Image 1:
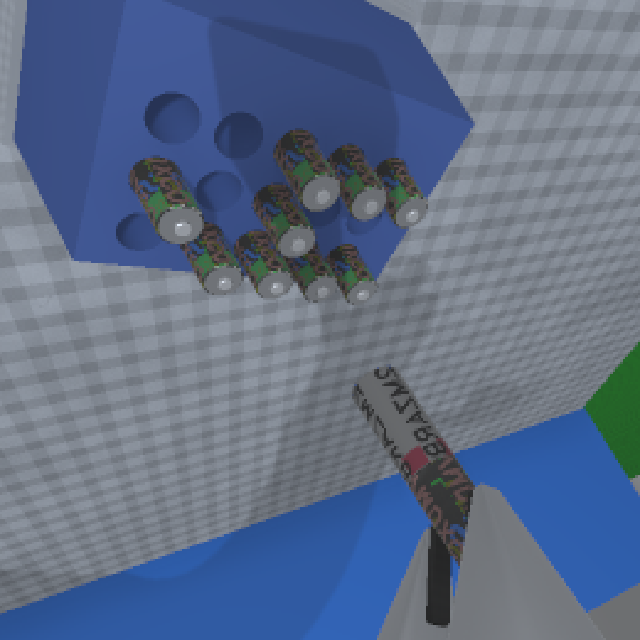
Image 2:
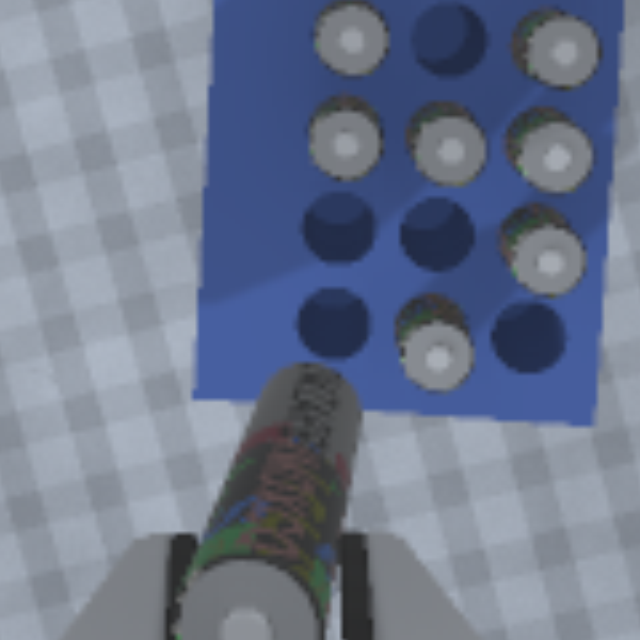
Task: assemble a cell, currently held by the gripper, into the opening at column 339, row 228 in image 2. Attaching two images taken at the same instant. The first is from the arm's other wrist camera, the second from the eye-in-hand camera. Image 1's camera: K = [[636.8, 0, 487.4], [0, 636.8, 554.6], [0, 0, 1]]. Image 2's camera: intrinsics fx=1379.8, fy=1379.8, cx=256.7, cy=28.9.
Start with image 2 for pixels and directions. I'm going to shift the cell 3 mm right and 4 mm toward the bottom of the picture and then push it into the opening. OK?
Not yet. That move goes the wrong way. Swing the cell's back end 5° right, pivoting on its tip. Shift the cell 3 mm right and 4 mm toward the top of the picture. Then guide it straight in.
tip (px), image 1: (374, 383)
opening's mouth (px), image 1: (239, 136)
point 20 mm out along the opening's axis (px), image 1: (278, 206)
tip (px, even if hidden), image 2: (309, 412)
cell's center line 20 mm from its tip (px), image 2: (287, 491)
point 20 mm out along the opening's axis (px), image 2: (340, 258)
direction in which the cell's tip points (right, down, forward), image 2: [0.13, -0.06, 0.99]
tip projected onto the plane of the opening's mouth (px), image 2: (315, 257)
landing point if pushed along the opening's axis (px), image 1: (224, 117)
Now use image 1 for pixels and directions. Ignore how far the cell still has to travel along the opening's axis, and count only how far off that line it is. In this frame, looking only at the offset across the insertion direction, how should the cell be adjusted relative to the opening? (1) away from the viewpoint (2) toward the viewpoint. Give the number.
1
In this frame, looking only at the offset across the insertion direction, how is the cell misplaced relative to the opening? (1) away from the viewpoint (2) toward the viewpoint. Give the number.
2
